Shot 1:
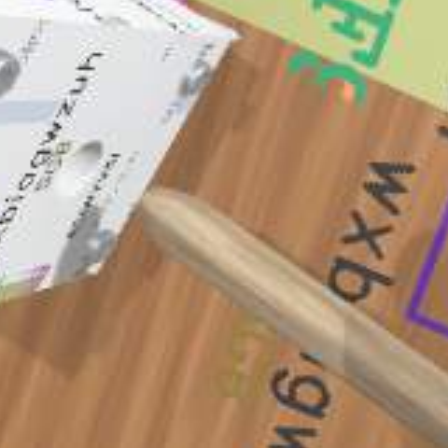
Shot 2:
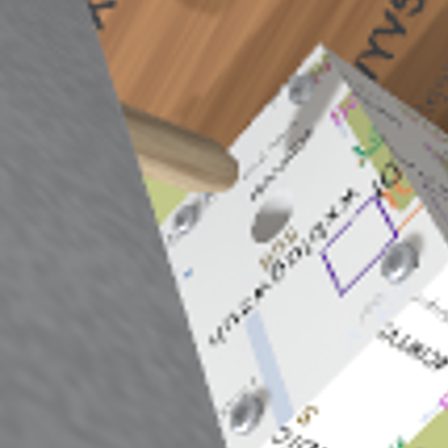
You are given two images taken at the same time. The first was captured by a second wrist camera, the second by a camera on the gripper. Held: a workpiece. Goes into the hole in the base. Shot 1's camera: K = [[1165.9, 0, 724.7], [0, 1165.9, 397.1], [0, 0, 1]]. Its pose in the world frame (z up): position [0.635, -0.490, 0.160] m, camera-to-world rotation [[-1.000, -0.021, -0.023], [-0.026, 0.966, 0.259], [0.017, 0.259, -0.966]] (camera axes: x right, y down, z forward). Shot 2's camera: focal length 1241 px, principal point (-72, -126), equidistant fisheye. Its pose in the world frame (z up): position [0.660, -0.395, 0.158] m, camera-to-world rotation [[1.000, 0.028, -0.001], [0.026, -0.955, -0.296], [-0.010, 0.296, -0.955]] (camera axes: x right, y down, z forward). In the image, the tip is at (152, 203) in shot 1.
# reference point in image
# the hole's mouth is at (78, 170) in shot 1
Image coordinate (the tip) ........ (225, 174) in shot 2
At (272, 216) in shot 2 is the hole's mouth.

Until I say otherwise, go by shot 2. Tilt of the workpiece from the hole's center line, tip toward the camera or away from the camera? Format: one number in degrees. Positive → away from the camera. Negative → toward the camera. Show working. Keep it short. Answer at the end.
If it were straight, the workpiece would be seen about 62° from end-on
It's seen about 47° from end-on
Its rear end leans 62 - 47 = 15° toward the camera, so its tip points away from the camera
Final answer: 15

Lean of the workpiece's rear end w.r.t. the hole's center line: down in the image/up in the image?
down

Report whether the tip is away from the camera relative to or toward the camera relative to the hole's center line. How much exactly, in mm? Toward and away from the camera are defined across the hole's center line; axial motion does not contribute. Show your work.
Shot 2: tip at (225, 174), hole at (272, 216)
Shot 1: tip at (152, 203), hole at (78, 170)
Let g be the gap along the axis, d the offset away from shot 2's camera, and s the offset downward in shot 2
s ≈ -1.3 mm
In shot 2 it looks 8.1 mm out along the axis: 0.85 g + 0.52 d = 8.1
In shot 1 it looks -1.3 mm across the axis (down is positive): -0.63 d - 0.78 s = -1.3
Solving: g = 7.3 mm, d = 3.7 mm
Final answer: away, 3.7 mm
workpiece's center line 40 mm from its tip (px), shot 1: (424, 397)
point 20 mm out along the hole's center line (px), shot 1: (238, 272)
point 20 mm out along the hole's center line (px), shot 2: (154, 142)
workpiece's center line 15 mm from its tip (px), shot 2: (141, 142)
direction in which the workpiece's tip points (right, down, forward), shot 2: [0.82, 0.40, 0.42]
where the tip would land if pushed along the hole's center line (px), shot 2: (265, 199)
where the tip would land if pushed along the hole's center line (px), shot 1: (96, 167)

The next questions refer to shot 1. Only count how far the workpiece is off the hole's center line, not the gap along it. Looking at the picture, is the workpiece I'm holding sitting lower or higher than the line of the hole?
higher

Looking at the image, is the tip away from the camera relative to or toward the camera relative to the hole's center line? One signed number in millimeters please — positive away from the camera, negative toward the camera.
3.8

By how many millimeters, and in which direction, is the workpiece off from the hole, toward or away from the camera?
3.8 mm away from the camera
